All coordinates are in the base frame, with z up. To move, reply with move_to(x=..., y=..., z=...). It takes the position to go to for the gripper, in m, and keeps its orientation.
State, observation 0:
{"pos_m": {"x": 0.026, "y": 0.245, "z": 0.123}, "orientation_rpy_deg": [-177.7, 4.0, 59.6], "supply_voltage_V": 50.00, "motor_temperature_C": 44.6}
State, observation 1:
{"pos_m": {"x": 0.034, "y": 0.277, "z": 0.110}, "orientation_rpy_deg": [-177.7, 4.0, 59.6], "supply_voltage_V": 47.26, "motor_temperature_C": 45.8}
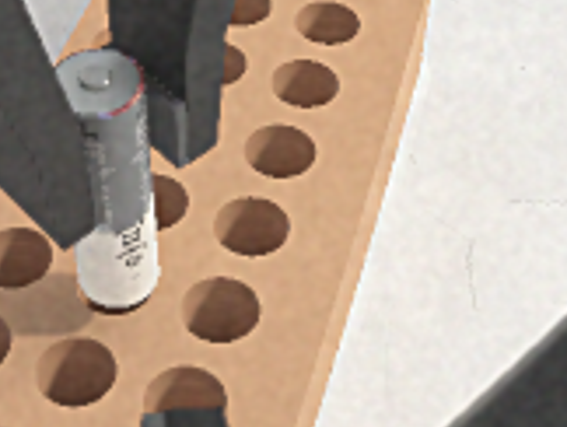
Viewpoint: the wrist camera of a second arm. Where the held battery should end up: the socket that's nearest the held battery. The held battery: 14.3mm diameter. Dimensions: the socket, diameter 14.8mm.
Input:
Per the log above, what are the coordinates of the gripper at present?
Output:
{"x": 0.034, "y": 0.277, "z": 0.110}

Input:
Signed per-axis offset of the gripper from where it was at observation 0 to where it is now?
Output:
{"x": 0.008, "y": 0.032, "z": -0.013}
